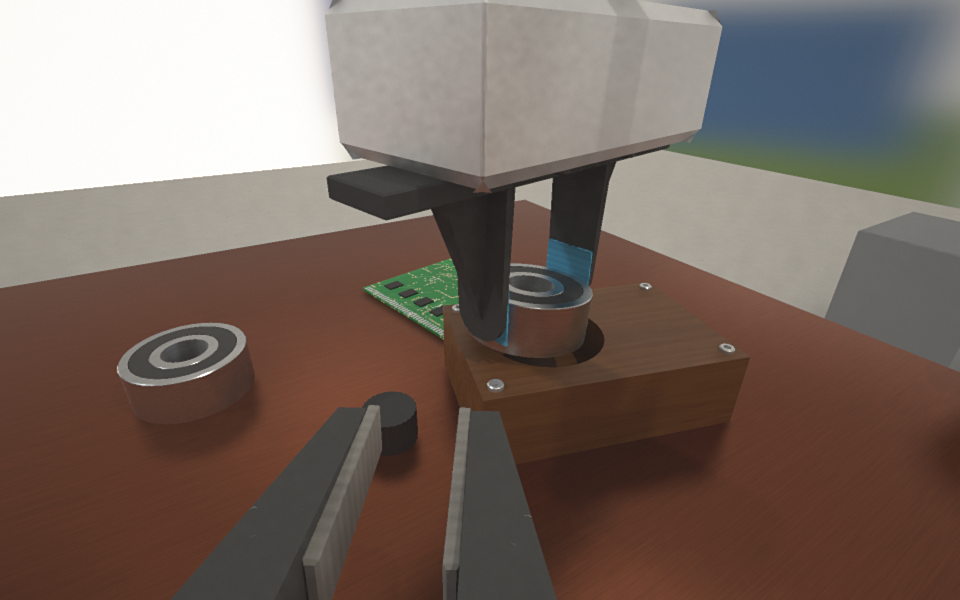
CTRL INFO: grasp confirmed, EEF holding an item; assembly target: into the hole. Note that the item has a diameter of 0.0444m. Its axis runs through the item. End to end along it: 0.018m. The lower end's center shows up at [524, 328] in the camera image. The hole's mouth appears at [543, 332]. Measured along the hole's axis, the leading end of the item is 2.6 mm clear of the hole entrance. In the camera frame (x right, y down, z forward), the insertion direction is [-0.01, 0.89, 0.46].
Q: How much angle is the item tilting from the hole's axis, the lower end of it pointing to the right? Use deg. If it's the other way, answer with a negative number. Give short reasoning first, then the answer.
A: Lower end at [524, 328]
10 mm back along its center line: [528, 303]
If it were straight, that would be at [526, 304]
The difference has a component of 1.8 px to the right
At about 2.74 px/mm, that's 1.8 / 2.74 = 0.7 mm
Its tail end leans asin(0.7 / 10) = 4° that way, so its lower end points to the left
Answer: -4
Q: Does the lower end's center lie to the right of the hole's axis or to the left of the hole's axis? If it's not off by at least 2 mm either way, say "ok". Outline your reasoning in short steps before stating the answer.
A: Lower end at [524, 328], hole at [543, 332]
Gap along the axis ≈ 2.6 mm
Pushed straight in, it lands at [524, 334]
Its miss has a component of 19.1 px to the left
Scale that way ≈ 2.66 px/mm
Offset = 19.1 / 2.66 = 7.2 mm
Answer: Left
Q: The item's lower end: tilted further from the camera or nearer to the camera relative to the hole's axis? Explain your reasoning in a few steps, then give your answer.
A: Lower end at [524, 328]
10 mm back along its center line: [528, 303]
If it were straight, that would be at [526, 304]
The difference has a component of 1.1 px further from the camera
At about 1.26 px/mm, that's 1.1 / 1.26 = 0.9 mm
Its tail end leans asin(0.9 / 10) = 5° that way, so its lower end points nearer to the camera
Answer: Nearer
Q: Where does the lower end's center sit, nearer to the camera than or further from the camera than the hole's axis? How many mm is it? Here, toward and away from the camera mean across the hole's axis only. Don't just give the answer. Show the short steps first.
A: Lower end at [524, 328], hole at [543, 332]
Gap along the axis ≈ 2.6 mm
Pushed straight in, it lands at [524, 334]
Its miss has a component of 2.9 px nearer to the camera
Scale that way ≈ 1.36 px/mm
Offset = 2.9 / 1.36 = 2.1 mm
Answer: Nearer, 2.1 mm
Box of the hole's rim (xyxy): [484, 305, 604, 367]
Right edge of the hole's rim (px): [604, 337]
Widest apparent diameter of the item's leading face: 119 px
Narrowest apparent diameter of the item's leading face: 51 px
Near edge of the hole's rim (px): [542, 366]
